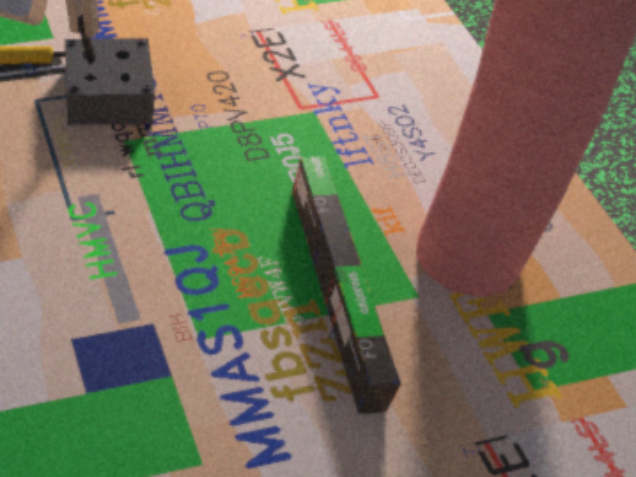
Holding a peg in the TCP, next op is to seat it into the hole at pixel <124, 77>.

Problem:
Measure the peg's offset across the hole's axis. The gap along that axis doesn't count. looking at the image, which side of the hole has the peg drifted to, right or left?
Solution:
left

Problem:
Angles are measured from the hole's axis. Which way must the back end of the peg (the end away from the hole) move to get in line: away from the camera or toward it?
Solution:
Away from the camera

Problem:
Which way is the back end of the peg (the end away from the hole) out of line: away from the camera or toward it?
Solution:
Toward it

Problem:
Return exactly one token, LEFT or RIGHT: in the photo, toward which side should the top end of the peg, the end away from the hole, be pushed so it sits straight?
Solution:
RIGHT

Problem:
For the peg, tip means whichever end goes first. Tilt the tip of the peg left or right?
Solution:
Left
